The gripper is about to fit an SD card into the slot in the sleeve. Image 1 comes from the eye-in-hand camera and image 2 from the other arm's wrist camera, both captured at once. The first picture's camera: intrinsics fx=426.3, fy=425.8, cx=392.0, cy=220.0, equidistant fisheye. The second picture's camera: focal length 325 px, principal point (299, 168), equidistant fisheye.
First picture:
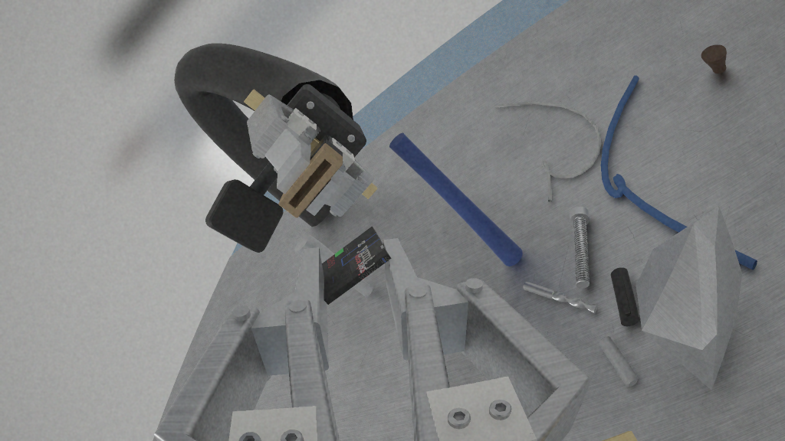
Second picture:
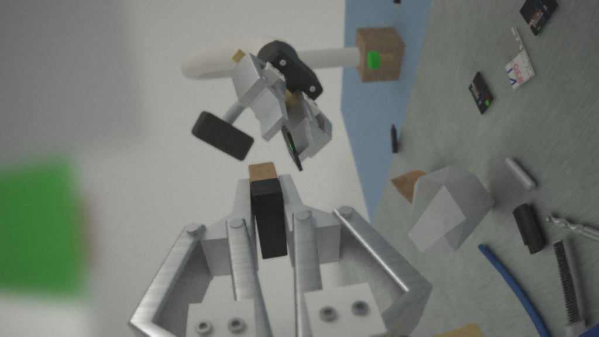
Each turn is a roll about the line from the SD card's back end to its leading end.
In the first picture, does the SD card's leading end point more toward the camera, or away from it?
away

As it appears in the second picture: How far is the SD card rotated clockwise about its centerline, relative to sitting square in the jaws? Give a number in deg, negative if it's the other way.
30.5

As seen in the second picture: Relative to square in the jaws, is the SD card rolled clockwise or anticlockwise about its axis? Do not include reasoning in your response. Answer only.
clockwise

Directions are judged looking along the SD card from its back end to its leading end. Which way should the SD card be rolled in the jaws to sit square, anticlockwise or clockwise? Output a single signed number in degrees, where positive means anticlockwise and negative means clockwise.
-30.5

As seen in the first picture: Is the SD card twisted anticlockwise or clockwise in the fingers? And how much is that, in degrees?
30.5 degrees anticlockwise
